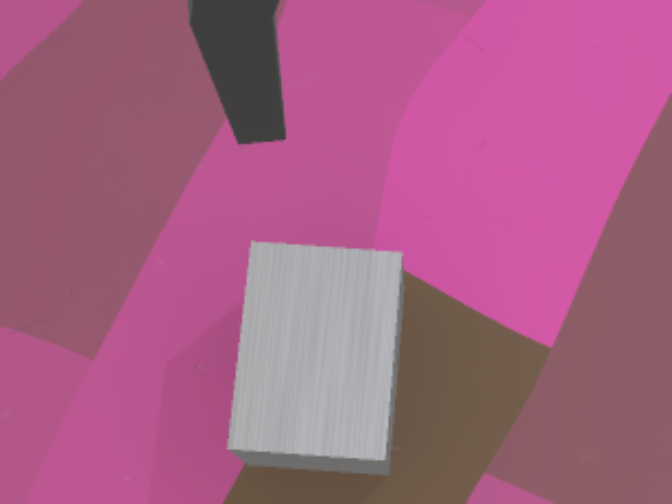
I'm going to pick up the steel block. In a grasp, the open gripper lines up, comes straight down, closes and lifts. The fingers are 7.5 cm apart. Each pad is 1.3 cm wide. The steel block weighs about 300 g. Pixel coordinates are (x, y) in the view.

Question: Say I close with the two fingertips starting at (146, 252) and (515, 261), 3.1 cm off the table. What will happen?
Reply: The fingers miss it, and close on air.
